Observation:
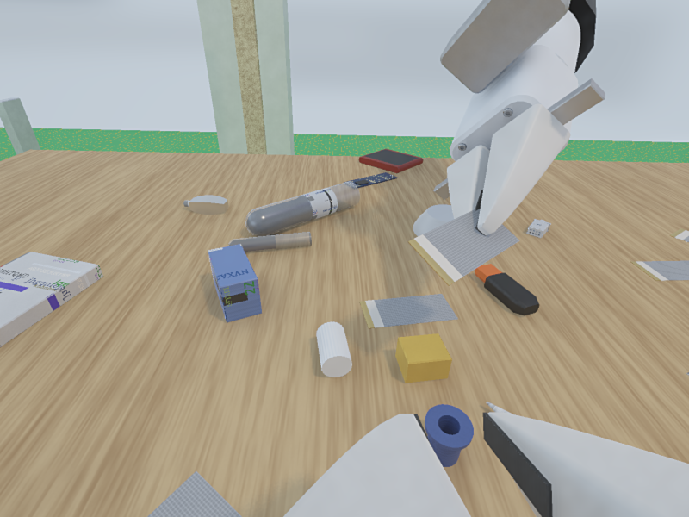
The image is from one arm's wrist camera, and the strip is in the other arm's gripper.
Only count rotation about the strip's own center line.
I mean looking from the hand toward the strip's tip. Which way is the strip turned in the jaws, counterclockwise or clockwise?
Clockwise
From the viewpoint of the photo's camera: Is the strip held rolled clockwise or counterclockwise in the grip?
Counterclockwise
